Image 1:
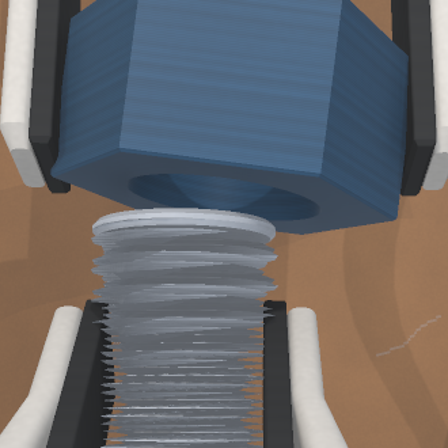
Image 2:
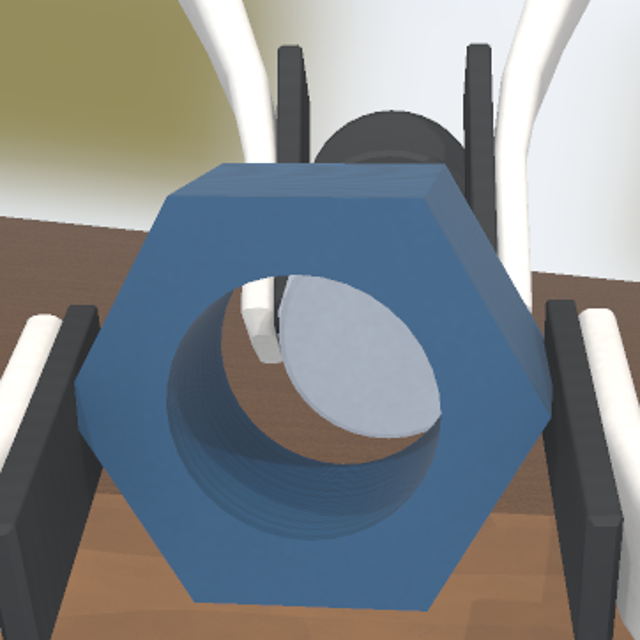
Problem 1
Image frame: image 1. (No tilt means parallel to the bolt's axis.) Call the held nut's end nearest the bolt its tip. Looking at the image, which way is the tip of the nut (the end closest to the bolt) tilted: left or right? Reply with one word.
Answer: left
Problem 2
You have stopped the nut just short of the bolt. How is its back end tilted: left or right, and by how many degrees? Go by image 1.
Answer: Right, 7°
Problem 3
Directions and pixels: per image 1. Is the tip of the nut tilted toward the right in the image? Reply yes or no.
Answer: no
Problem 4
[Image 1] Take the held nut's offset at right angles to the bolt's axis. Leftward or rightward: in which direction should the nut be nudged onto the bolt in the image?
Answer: Leftward
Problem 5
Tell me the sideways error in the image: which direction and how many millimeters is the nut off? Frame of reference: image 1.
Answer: Right, 4.1 mm
